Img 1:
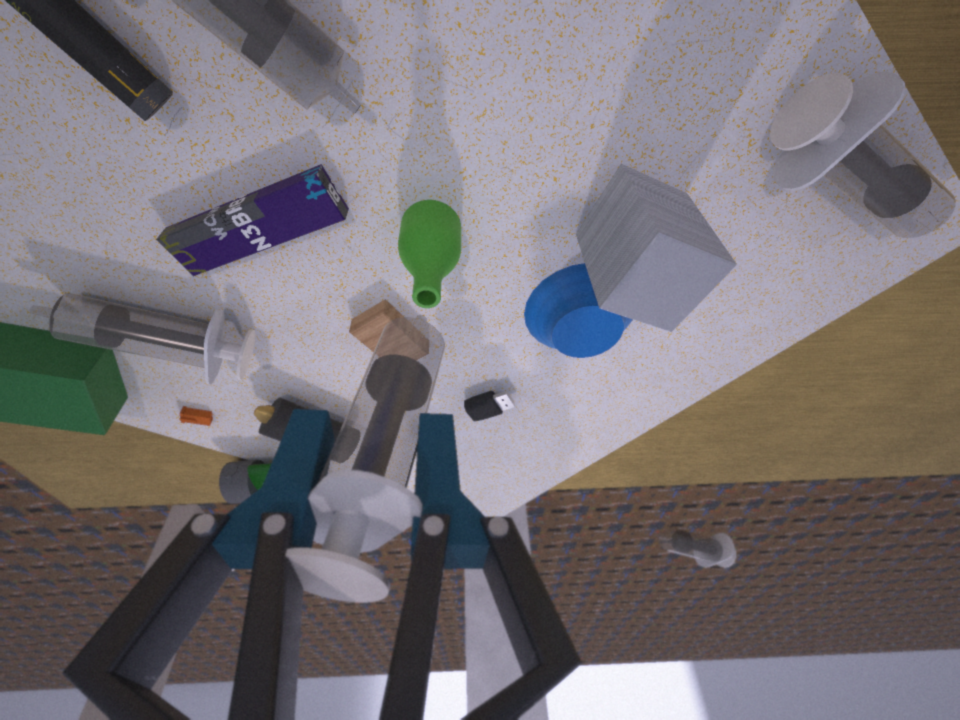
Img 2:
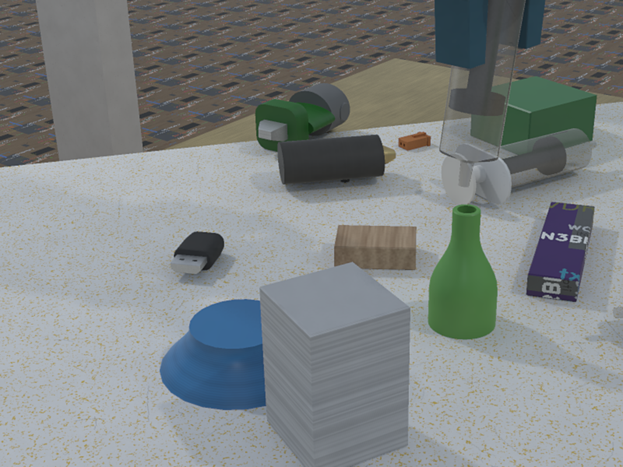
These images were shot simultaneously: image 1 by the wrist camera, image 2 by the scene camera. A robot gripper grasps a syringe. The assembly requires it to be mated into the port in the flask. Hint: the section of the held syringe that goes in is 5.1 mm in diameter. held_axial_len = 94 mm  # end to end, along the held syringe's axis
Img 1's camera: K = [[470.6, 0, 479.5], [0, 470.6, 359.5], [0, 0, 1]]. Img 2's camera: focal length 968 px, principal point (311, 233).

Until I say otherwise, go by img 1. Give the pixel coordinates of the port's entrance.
(426, 298)

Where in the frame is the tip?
(421, 318)

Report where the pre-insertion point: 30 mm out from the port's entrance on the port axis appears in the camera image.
(422, 355)

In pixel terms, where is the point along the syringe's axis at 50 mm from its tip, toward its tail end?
(383, 427)

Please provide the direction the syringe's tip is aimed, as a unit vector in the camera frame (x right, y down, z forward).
[0.13, -0.70, 0.70]

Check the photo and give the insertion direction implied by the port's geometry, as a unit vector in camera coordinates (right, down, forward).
[-0.04, -0.73, 0.69]

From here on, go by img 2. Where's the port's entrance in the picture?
(466, 209)

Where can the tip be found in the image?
(463, 185)

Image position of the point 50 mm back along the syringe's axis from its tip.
(484, 54)

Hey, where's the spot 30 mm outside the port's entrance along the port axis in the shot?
(470, 135)

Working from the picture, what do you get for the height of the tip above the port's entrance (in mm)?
8.5 mm

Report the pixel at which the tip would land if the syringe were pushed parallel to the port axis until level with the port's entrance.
(462, 206)

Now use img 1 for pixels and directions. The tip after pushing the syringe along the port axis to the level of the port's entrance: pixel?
(422, 303)

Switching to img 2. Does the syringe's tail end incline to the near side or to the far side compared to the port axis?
Far side

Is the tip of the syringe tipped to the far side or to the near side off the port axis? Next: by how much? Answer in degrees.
Near side, 7.6°

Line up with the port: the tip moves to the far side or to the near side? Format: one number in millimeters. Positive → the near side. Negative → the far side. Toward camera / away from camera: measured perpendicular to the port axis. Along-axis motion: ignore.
2.9

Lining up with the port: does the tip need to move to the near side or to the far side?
Near side

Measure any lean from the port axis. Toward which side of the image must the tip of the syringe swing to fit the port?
Right

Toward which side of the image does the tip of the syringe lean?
Left
